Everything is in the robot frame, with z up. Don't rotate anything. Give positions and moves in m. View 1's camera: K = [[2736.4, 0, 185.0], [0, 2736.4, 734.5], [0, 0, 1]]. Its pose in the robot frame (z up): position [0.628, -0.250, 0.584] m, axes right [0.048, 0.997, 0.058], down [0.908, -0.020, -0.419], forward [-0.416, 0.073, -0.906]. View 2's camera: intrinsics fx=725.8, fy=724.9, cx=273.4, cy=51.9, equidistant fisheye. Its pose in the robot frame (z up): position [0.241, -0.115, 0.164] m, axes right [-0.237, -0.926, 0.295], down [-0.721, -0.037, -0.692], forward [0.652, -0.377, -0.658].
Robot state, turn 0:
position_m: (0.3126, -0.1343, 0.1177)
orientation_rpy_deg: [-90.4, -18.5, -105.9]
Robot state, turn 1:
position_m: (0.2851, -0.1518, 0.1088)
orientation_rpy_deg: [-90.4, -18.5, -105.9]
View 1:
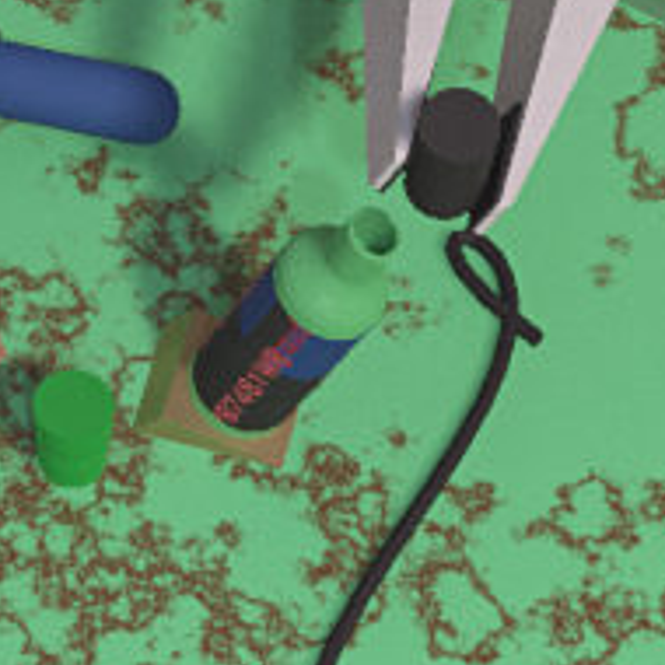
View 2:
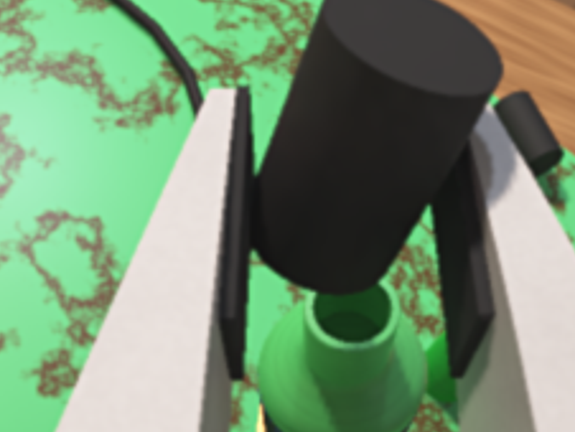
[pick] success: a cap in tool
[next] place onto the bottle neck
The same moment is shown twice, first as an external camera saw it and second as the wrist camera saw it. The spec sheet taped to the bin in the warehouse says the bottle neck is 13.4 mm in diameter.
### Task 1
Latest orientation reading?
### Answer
[-90.4, -18.5, -105.9]
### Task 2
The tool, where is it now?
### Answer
(0.2851, -0.1518, 0.1088)
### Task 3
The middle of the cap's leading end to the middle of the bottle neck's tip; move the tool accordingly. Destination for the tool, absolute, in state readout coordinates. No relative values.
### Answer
(0.2838, -0.1640, 0.0892)
